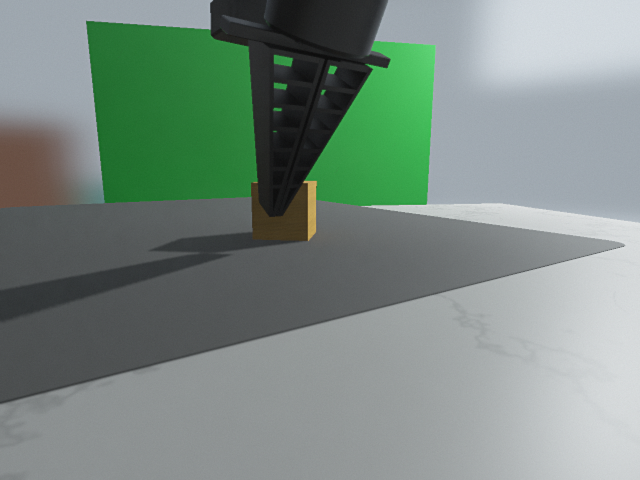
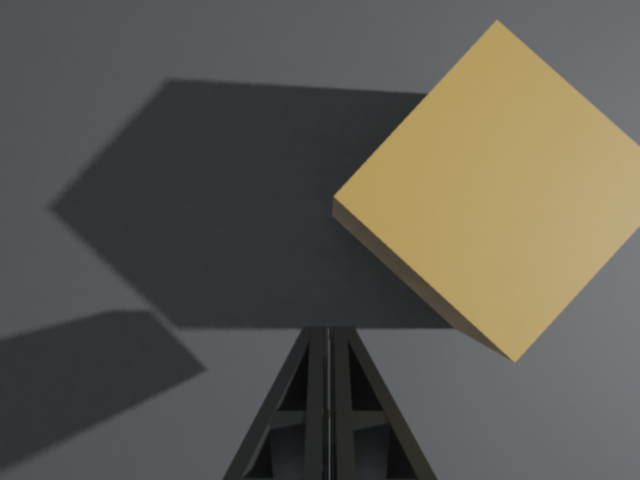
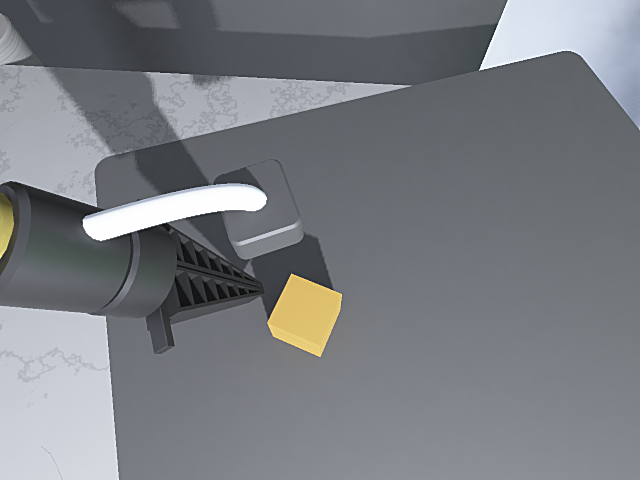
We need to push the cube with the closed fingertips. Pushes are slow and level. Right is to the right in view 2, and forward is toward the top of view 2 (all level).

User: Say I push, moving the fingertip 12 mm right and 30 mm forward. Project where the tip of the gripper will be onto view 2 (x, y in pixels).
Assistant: (382, 220)

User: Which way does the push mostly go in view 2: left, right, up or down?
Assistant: up

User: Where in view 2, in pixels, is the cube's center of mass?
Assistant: (472, 202)

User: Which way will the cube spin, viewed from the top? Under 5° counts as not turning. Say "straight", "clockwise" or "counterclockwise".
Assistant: clockwise
